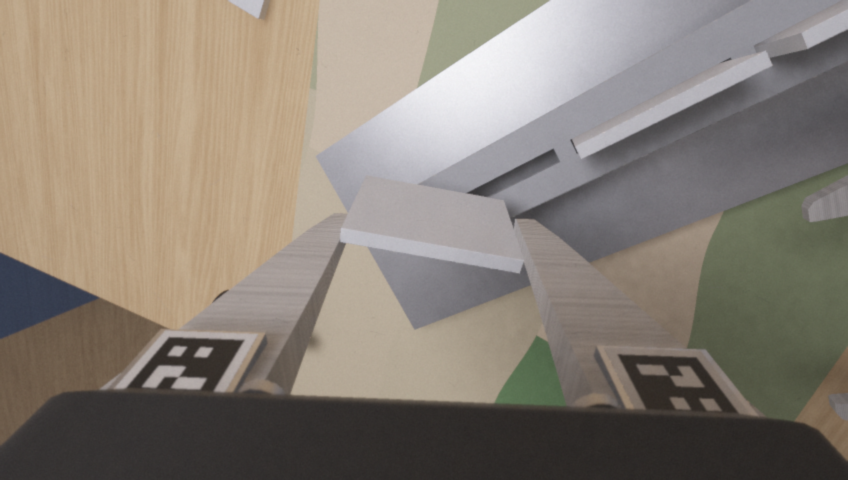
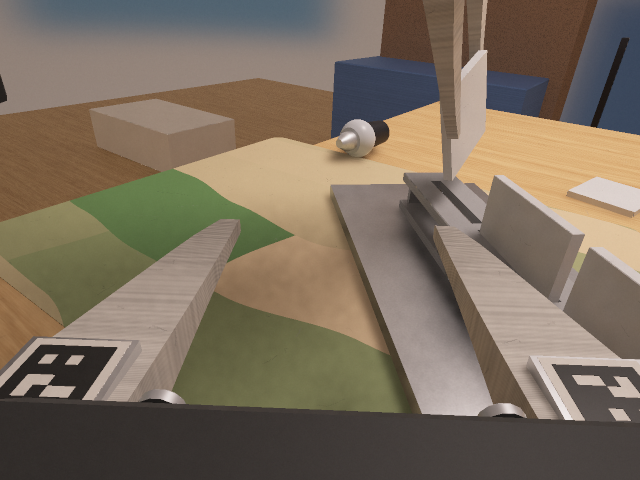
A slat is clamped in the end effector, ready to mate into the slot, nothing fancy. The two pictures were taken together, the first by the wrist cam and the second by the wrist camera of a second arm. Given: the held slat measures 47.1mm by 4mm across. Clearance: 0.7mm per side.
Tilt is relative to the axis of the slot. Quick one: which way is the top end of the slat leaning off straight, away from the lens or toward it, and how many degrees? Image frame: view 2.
Toward the lens, 15°
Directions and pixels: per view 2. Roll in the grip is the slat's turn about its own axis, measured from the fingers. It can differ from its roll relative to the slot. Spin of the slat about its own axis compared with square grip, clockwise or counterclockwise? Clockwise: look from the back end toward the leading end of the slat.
Clockwise
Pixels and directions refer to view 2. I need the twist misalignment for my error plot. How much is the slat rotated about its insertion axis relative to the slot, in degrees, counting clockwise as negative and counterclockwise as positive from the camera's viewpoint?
-42°
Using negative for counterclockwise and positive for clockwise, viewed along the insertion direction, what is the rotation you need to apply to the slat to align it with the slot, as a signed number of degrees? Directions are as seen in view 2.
-42°
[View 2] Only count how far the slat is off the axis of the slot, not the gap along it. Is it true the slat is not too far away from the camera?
No
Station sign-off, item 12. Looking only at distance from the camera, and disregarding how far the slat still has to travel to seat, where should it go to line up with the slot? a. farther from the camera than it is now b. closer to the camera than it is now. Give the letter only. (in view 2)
b
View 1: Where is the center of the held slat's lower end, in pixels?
(434, 193)
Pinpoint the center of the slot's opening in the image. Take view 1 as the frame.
(493, 186)
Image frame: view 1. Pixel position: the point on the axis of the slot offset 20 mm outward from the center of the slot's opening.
(484, 197)
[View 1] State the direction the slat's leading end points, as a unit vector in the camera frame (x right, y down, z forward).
[0.03, -0.47, 0.88]
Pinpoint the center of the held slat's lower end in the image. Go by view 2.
(465, 154)
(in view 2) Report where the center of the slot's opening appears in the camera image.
(454, 200)
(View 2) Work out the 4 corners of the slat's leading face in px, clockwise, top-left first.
(477, 130), (485, 131), (452, 181), (443, 180)
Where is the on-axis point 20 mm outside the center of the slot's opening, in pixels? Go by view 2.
(463, 159)
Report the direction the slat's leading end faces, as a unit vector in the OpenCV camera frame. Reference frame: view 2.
[0.22, 0.74, 0.63]
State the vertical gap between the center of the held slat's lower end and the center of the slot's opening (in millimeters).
17.2 mm
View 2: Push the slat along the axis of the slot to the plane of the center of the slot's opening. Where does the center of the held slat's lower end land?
(458, 187)
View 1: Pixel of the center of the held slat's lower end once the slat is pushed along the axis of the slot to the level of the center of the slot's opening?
(446, 184)
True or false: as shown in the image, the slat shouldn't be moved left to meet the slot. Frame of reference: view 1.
True
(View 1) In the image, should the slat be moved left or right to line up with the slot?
Right
